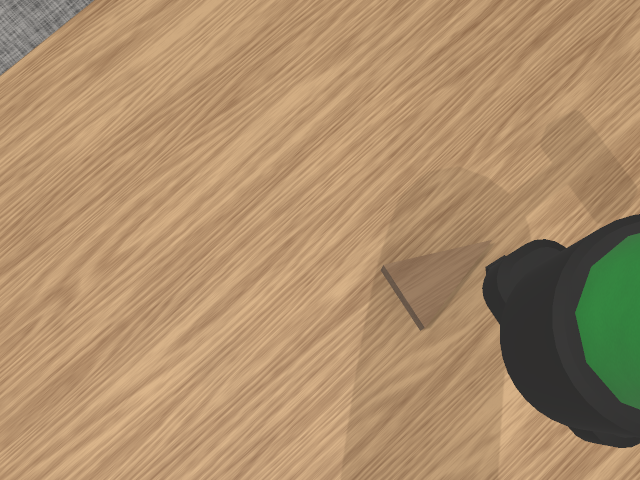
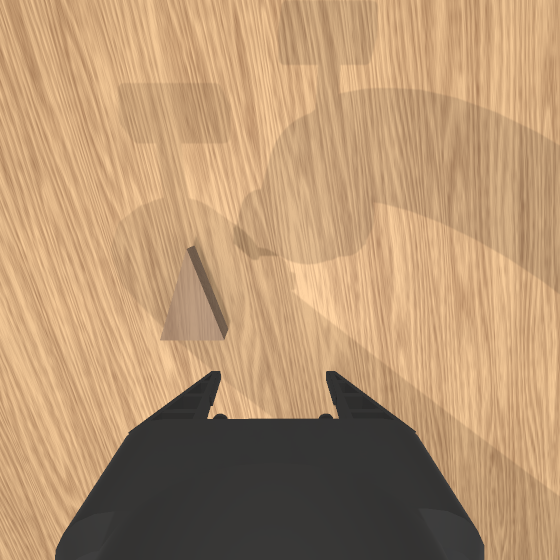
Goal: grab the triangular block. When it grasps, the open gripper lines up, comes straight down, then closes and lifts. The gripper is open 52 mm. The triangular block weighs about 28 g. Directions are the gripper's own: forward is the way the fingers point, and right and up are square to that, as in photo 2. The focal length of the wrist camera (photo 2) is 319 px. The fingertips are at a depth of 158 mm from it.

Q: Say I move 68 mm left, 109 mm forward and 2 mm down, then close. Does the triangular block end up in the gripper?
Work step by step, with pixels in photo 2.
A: Open fingertips: (159, 309) and (222, 309)
Their height above the table: 14 mm
Way in: clear.
The fingers overlap it by 11 mm from their tips.
Width at the pads: 37 mm
Once gripped, the pads press on it about 20° from head-on.
Weight: about 28 g
Center of mass: (194, 306), 2 mm horizontally from the middle of where it's gripped
The pads can hold that.
Answer: Yes

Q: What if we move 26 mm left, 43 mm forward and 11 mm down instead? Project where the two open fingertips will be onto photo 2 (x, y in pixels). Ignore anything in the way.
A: (191, 356) and (273, 356)

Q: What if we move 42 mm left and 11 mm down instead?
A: (137, 395) and (242, 395)

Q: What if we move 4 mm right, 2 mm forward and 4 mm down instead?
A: (230, 380) and (333, 380)

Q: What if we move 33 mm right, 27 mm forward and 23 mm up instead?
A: (286, 313) and (378, 313)

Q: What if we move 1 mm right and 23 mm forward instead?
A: (229, 354) and (321, 355)

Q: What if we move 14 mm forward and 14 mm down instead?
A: (225, 384) and (320, 384)

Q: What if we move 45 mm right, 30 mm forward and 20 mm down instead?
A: (305, 379) and (391, 379)
